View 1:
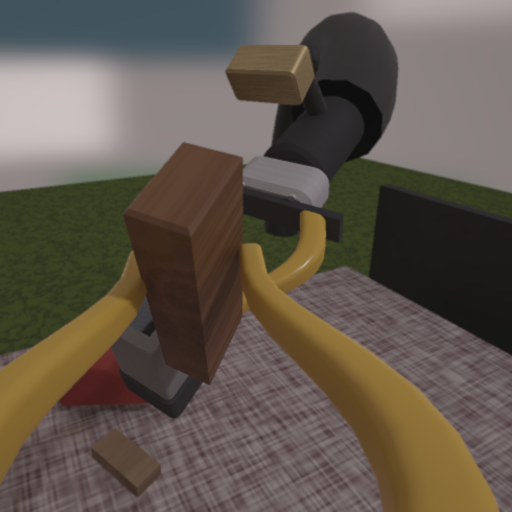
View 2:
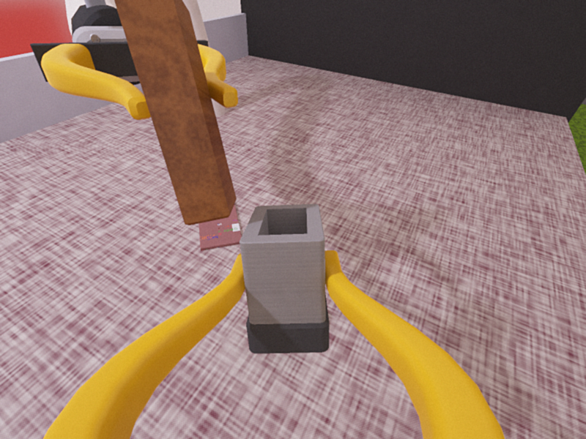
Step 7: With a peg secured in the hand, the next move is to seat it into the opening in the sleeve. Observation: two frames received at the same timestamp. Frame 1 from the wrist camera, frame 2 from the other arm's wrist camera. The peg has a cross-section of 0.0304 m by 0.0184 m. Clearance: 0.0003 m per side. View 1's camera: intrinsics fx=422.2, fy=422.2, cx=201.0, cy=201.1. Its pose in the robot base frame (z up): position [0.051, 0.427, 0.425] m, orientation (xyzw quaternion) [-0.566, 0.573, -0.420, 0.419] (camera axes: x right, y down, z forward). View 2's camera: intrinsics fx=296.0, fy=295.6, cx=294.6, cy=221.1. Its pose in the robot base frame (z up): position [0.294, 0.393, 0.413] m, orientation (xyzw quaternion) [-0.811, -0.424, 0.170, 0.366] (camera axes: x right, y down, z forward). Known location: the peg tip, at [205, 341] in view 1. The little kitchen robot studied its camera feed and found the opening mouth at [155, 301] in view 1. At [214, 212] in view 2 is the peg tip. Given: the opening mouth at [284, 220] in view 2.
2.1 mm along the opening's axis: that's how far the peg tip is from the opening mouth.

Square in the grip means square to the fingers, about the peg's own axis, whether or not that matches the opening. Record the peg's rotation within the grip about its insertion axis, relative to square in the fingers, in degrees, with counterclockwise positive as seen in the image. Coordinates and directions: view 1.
-27°

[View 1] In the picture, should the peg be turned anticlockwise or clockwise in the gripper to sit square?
anticlockwise

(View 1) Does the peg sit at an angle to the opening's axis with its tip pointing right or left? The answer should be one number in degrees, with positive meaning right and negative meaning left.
-3

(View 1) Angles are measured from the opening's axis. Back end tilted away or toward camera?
toward

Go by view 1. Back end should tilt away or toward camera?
away

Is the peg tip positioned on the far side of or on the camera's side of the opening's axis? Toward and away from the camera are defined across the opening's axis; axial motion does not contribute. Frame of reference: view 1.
Camera's side

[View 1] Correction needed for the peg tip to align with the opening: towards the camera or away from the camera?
Away

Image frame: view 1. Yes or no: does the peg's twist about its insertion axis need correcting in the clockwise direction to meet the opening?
Yes

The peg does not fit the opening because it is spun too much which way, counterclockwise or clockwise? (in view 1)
counterclockwise
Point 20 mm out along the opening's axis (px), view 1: [145, 270]
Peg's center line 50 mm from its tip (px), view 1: [196, 263]
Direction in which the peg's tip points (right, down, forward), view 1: [0.07, 0.71, 0.70]
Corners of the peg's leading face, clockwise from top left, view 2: [202, 208], [234, 202], [228, 217], [189, 225]
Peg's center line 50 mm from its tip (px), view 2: [181, 95]
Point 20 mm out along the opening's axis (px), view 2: [281, 174]
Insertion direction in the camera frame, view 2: [0.04, 0.93, 0.36]
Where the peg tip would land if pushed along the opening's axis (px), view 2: [214, 217]
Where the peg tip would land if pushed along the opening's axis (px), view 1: [206, 344]
